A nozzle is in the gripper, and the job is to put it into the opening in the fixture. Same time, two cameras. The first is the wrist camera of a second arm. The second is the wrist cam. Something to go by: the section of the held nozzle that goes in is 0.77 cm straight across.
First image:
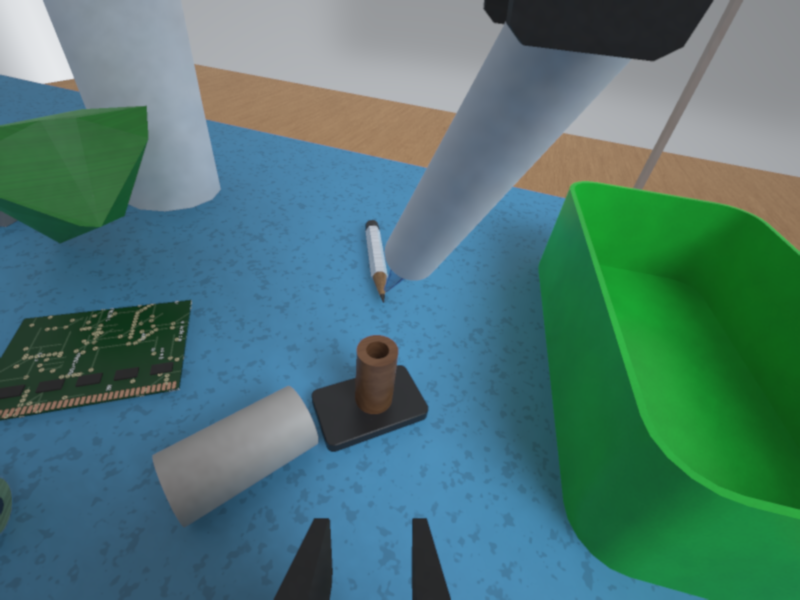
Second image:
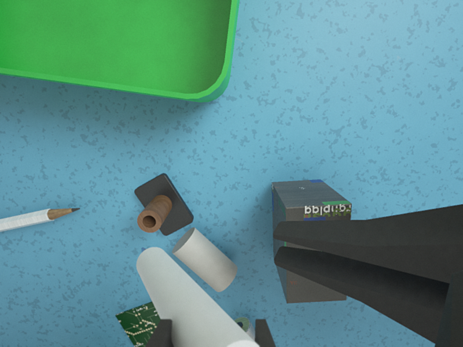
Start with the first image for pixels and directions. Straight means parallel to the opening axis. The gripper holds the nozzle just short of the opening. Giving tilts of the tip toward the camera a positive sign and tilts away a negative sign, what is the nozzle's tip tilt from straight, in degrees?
-30°
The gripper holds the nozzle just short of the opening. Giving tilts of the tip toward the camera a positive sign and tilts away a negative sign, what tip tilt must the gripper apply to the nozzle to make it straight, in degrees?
+30°
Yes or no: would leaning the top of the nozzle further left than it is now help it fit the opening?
yes
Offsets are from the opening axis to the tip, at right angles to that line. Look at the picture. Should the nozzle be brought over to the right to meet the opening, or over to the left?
left
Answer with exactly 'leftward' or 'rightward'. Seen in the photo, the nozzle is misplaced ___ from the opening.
rightward
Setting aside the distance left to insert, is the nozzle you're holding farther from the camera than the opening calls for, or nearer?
Nearer
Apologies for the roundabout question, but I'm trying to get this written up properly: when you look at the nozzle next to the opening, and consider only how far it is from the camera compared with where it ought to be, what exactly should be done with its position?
Move it farther from the camera
